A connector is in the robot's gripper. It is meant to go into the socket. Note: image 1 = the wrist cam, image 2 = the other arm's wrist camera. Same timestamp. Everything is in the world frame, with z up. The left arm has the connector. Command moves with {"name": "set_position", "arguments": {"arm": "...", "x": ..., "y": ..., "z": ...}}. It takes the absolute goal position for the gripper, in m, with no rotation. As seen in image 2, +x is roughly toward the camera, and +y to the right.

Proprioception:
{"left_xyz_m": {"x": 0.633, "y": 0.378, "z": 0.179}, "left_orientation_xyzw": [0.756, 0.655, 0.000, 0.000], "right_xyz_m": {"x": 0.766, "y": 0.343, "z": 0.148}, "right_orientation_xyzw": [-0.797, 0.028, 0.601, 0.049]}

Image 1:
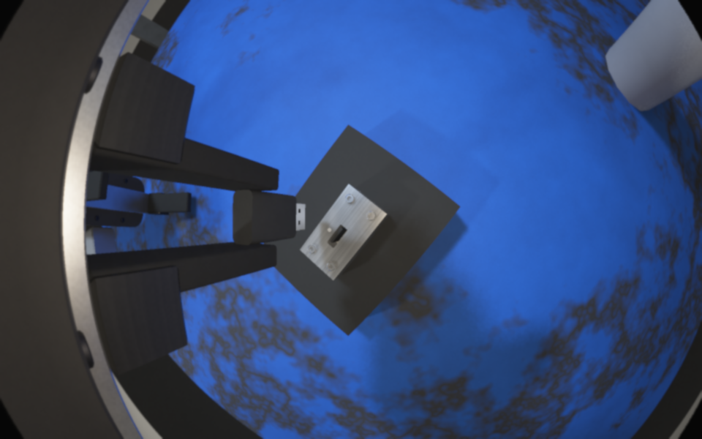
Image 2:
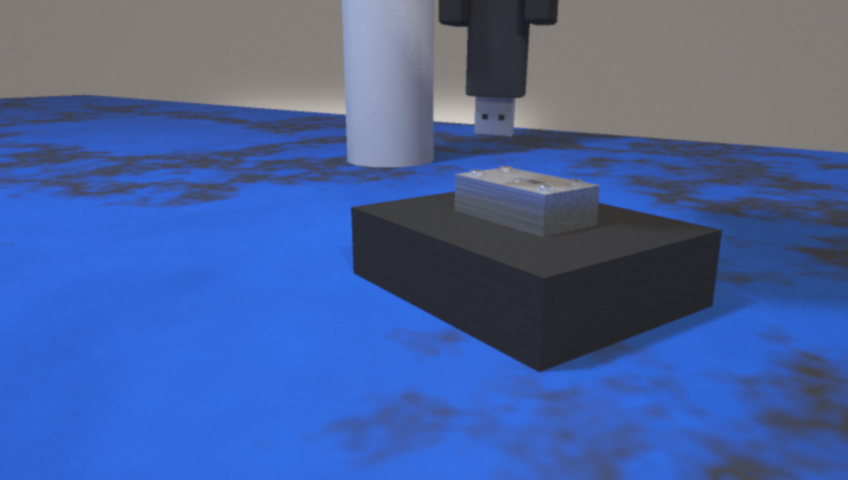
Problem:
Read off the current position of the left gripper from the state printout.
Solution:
{"x": 0.633, "y": 0.378, "z": 0.179}

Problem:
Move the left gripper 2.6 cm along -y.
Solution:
{"name": "set_position", "arguments": {"arm": "left", "x": 0.633, "y": 0.352, "z": 0.179}}
